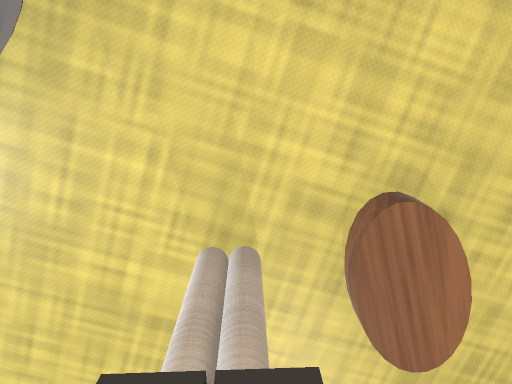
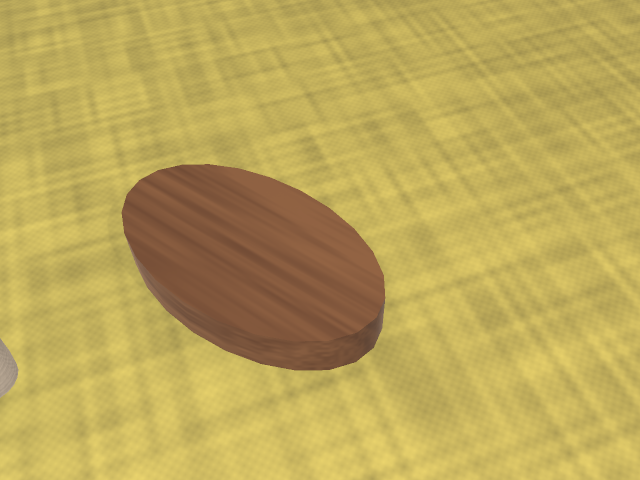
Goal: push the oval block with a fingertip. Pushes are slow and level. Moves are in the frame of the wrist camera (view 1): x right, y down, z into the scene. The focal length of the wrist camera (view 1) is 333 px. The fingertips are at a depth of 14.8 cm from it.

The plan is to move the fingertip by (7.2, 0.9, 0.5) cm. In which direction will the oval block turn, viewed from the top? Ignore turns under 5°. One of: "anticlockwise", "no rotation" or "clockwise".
no rotation

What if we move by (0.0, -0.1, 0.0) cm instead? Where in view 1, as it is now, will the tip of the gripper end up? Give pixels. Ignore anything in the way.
(228, 261)
